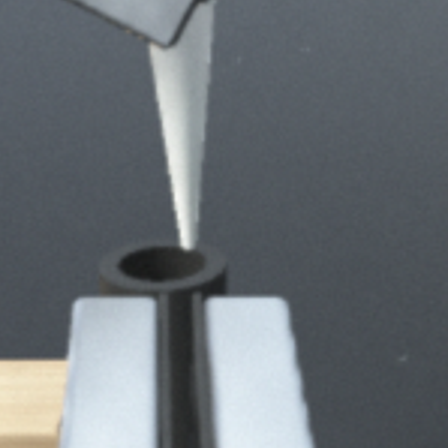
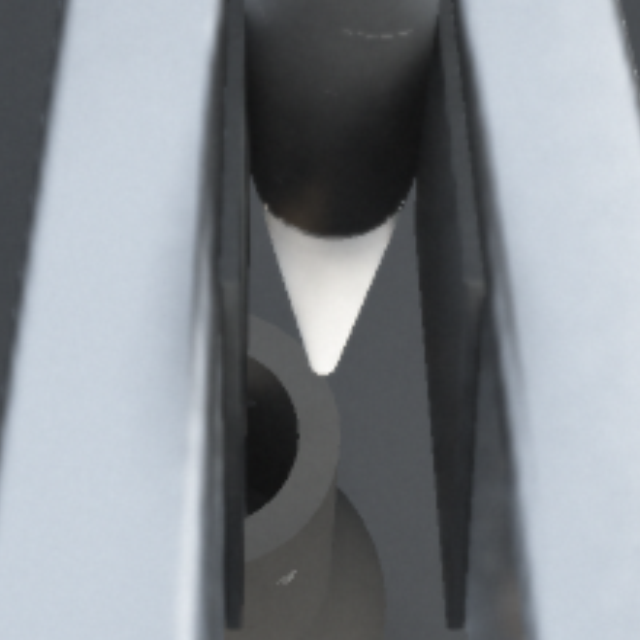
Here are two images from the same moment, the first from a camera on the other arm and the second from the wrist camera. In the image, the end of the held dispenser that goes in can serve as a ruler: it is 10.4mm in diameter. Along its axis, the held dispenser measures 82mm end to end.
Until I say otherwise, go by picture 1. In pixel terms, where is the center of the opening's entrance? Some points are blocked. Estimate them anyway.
(162, 263)
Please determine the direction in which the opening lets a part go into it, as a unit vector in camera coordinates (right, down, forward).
[0.05, 0.88, 0.47]
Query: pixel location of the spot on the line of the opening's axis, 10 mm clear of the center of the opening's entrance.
(159, 207)
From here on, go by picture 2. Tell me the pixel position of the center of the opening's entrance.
(205, 435)
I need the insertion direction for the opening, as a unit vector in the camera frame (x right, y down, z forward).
[0.00, 0.45, 0.89]
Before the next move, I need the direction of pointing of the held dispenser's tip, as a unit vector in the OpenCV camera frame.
[0.00, 0.45, 0.89]
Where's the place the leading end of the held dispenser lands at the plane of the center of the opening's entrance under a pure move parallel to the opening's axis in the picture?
(321, 388)
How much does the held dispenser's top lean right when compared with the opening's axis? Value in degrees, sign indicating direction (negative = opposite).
0
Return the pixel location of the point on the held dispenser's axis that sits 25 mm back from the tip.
(329, 241)
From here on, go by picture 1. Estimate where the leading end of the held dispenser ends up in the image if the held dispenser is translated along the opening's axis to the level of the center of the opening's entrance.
(190, 284)
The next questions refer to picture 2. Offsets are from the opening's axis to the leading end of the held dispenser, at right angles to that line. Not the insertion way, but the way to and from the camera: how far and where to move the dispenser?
3.7 mm closer to the camera
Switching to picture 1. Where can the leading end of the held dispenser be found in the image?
(189, 246)
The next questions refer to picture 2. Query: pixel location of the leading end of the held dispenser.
(323, 361)
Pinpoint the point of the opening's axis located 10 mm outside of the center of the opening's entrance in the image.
(201, 395)
